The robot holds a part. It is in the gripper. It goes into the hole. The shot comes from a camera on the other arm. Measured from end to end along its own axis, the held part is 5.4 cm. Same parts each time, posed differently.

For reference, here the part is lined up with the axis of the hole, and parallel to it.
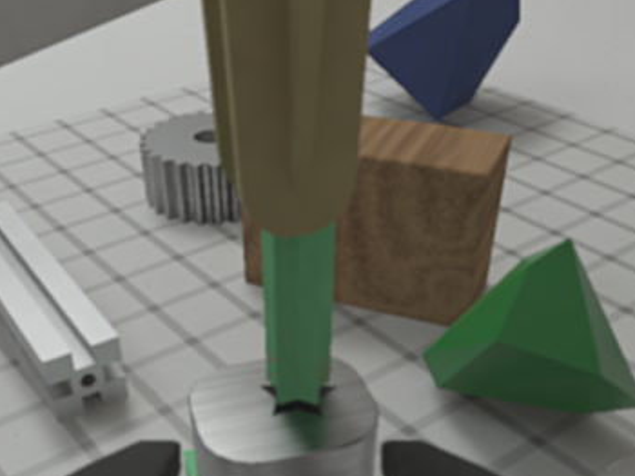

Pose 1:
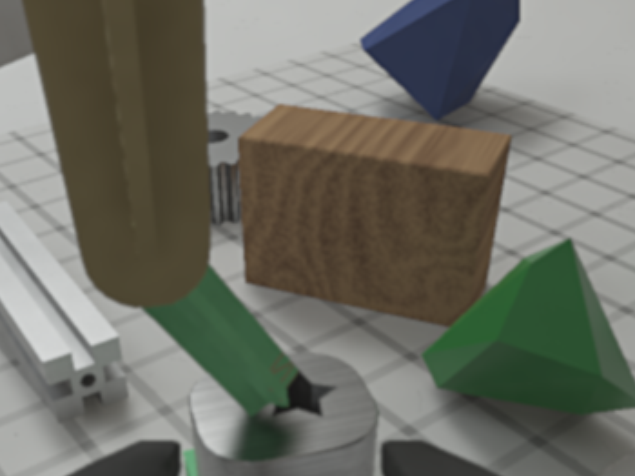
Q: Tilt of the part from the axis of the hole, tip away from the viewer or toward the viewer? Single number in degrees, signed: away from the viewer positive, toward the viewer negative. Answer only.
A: 17
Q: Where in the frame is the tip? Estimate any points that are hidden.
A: (271, 389)
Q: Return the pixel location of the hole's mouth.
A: (298, 394)
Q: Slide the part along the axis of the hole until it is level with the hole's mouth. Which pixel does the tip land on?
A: (272, 406)

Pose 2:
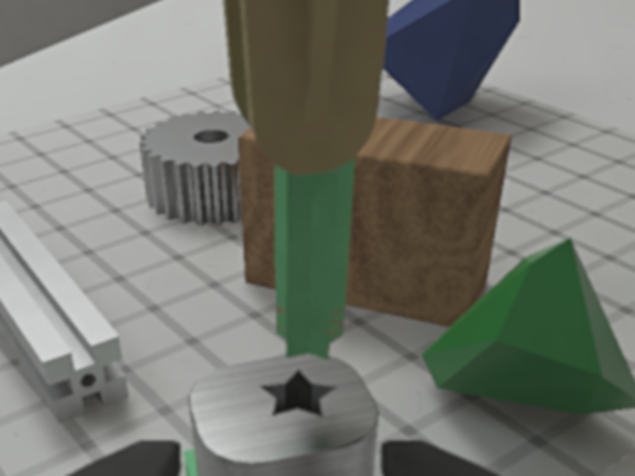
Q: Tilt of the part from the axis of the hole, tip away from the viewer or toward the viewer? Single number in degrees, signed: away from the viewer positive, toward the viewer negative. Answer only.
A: 3
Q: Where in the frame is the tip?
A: (308, 344)
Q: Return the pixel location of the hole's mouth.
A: (298, 394)
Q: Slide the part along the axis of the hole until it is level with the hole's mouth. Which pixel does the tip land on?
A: (308, 396)

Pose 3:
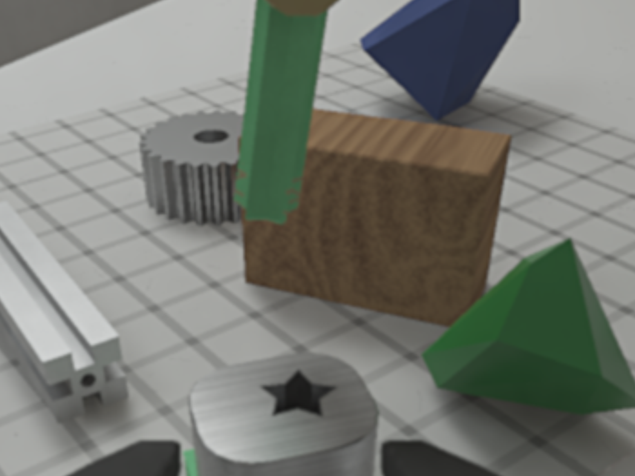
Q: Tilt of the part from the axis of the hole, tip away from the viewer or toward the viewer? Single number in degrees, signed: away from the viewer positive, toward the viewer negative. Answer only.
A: -2
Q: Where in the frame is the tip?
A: (265, 213)
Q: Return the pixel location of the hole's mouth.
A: (298, 394)
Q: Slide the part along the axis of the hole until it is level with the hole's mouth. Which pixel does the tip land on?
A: (268, 327)

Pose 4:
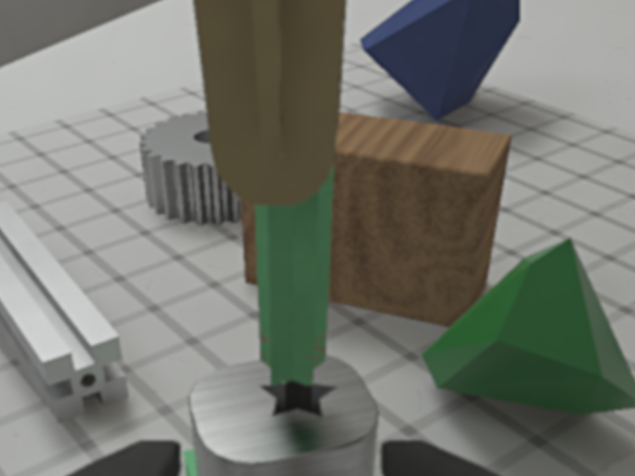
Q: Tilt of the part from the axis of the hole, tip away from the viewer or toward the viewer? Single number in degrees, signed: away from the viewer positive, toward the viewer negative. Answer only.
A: 2
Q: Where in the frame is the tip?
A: (292, 370)
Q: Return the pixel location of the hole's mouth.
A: (298, 394)
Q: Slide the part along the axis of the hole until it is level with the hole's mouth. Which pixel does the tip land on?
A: (292, 399)

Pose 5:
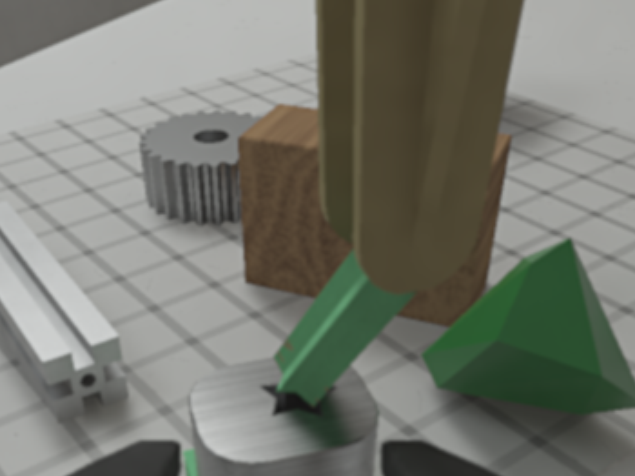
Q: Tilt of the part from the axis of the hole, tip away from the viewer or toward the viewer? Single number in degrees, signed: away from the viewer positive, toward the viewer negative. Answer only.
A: 18
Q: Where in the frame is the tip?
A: (298, 379)
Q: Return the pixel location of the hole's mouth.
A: (298, 394)
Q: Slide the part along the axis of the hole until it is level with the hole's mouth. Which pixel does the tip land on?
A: (298, 389)

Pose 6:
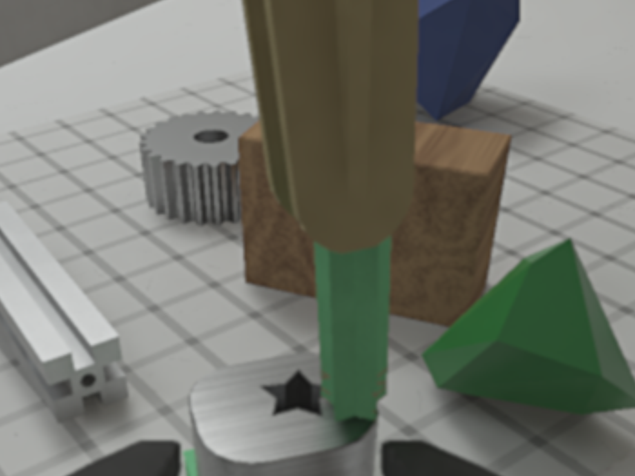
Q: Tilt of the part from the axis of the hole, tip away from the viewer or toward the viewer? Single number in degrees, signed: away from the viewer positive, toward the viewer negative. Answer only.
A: 2
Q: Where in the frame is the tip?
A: (354, 405)
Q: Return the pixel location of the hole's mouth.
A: (298, 394)
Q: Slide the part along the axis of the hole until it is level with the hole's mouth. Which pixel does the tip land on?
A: (354, 407)
